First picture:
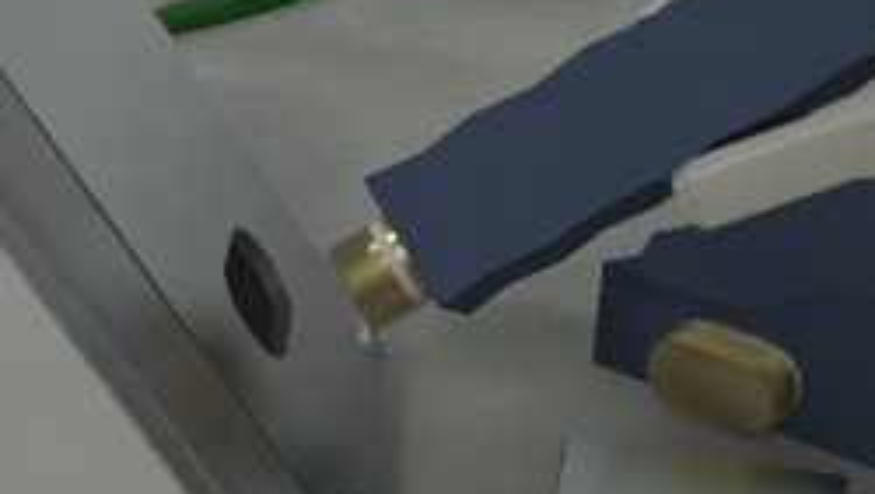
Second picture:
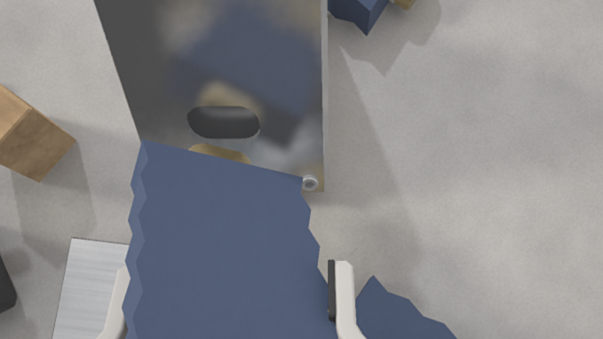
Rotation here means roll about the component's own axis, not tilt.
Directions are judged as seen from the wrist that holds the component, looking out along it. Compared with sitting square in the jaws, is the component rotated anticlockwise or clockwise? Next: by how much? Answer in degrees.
clockwise, 26.3 deg
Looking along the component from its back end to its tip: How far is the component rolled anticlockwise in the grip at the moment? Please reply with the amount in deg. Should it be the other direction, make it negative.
-26.3
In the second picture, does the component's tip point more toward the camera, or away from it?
away
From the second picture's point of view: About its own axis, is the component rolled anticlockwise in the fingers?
no
